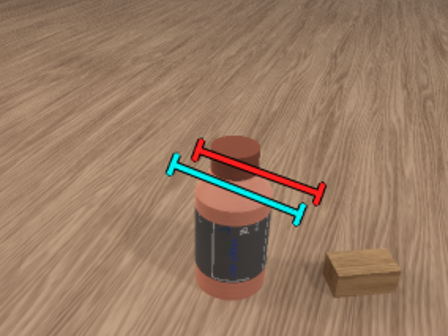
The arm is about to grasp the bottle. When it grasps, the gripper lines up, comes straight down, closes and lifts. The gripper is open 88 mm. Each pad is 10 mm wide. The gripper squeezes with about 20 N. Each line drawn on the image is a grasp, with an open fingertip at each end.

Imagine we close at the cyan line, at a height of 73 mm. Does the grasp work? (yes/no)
yes
